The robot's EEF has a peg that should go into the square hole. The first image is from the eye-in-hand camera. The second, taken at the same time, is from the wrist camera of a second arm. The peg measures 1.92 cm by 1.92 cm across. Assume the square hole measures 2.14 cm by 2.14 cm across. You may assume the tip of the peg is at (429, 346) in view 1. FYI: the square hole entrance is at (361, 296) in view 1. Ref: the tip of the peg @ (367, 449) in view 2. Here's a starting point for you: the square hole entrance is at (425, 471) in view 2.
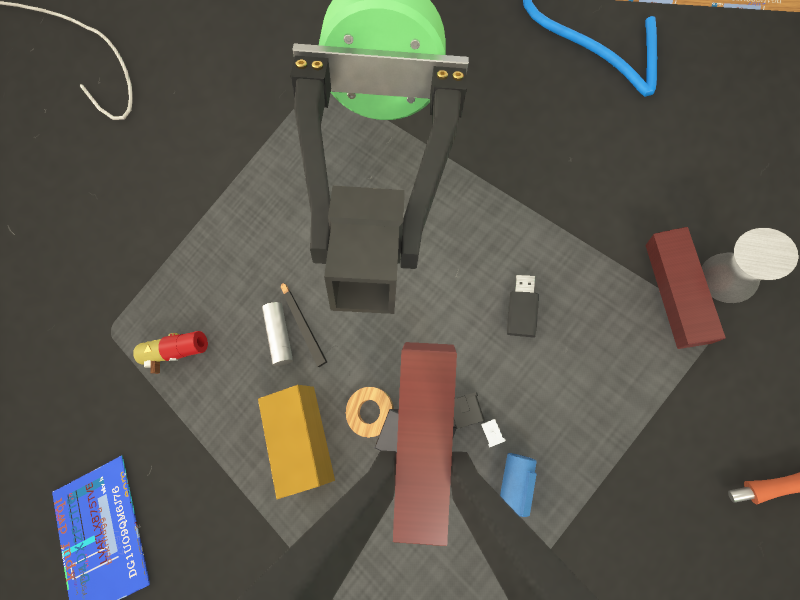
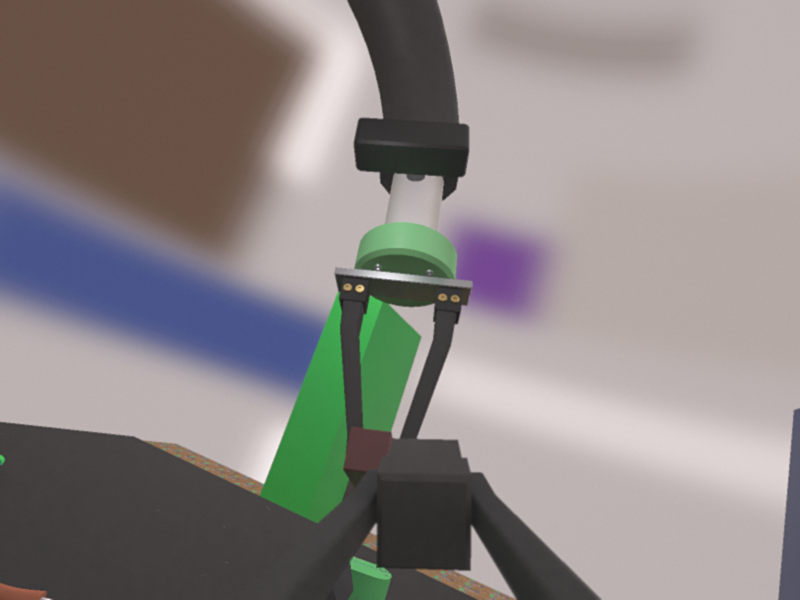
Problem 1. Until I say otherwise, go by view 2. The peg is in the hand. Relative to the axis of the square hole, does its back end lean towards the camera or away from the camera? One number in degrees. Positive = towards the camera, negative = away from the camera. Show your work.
Tip at (367, 449)
30 mm back along its center line: (373, 465)
If it were straight, that would be at (375, 431)
The difference has a component of 30.3 px away from the camera
At about 1.95 px/mm, that's 30.3 / 1.95 = 15.5 mm
Its back end leans asin(15.5 / 30) = 31° that way, so its tip points towards the camera
Answer: -31
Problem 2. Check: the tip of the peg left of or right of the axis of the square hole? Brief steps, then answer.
Tip at (367, 449), square hole at (425, 471)
Gap along the axis ≈ 20.6 mm
Pushed straight in, it lands at (360, 465)
Its miss has a component of 64.4 px left
Scale that way ≈ 2.46 px/mm
Offset = 64.4 / 2.46 = 26.2 mm
Answer: left
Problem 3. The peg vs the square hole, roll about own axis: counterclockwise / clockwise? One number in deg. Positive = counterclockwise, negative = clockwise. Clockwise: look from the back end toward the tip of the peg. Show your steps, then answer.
Across its tip, its midline runs from (347, 447) to (387, 452)
Matched to the square hole, that would run from (347, 449) to (387, 450)
So it's rolled about 5° counterclockwise
Answer: 5
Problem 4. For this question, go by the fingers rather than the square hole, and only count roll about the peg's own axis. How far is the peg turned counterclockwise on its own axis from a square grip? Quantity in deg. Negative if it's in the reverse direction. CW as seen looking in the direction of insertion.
1
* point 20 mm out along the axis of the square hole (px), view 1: (357, 343)
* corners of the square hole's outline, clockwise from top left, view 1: (331, 280), (389, 283), (388, 310), (336, 308)
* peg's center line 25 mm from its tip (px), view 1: (426, 414)
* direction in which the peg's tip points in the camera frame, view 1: [0.05, -1.00, -0.04]
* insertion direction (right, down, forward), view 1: [0.03, -0.87, 0.49]
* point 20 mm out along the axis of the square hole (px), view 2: (425, 455)
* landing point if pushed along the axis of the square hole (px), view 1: (429, 297)
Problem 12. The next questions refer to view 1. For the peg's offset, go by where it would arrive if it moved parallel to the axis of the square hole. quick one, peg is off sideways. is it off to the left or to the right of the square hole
to the right
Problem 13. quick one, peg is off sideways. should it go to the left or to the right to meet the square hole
to the left
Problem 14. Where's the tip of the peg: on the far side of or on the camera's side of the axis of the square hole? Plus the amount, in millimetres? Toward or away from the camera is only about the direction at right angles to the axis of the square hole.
1.4 mm to the camera's side
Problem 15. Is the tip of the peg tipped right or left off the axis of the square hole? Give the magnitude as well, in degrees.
0°
